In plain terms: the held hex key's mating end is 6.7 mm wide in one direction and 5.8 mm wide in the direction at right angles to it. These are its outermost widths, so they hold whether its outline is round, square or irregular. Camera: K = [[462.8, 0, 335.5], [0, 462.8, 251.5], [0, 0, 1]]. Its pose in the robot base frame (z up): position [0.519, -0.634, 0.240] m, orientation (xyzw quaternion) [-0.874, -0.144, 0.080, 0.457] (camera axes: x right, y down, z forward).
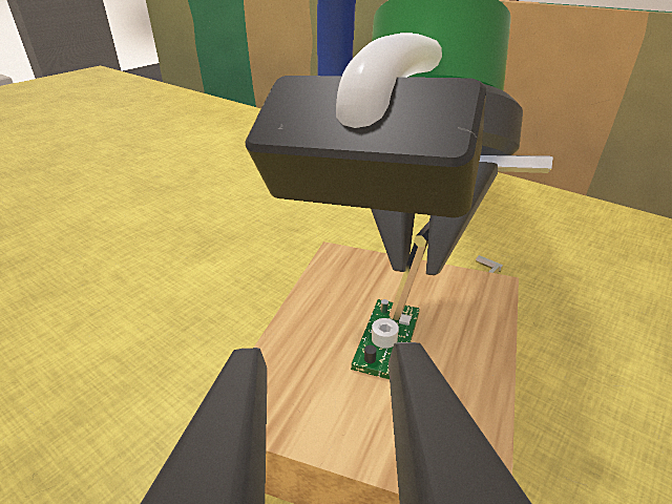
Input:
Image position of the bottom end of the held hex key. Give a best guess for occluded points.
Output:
(394, 316)
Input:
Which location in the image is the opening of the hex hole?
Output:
(385, 327)
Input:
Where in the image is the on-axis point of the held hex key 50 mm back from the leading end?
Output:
(419, 246)
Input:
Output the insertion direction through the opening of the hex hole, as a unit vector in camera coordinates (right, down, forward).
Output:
[0.01, 0.82, 0.57]
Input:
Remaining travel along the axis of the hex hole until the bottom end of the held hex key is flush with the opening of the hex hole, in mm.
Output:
8.6 mm
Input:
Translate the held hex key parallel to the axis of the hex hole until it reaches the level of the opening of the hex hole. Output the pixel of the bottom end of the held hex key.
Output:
(393, 327)
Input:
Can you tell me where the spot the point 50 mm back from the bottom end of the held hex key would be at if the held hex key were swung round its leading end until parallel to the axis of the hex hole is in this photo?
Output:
(401, 241)
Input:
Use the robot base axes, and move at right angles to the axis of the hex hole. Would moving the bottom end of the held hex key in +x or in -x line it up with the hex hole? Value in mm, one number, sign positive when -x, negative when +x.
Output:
4.7
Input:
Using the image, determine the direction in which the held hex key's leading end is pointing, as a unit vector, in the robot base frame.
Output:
[-0.18, 0.00, -0.98]
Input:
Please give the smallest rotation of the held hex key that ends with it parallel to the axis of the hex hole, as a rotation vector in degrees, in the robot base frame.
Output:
[0, -11, 0]
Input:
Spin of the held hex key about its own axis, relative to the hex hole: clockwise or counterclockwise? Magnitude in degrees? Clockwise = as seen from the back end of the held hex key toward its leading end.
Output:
Hard to tell from this view: probably between 30° clockwise and 0°. I'd look again from closer, or from another side.
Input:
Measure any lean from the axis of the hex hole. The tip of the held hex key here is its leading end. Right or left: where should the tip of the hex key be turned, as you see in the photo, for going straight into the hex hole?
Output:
right
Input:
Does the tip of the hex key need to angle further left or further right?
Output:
Further right
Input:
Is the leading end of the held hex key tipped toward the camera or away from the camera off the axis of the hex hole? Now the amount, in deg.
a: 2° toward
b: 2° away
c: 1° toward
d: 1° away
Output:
b
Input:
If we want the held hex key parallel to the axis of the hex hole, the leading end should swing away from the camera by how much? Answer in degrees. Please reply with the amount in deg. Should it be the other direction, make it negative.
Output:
-2
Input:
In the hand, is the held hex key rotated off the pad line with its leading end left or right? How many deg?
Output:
left, 16°
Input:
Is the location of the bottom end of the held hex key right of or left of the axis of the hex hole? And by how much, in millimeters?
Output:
right, 4.8 mm
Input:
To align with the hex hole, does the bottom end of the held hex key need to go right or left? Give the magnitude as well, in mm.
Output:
left, 4.8 mm
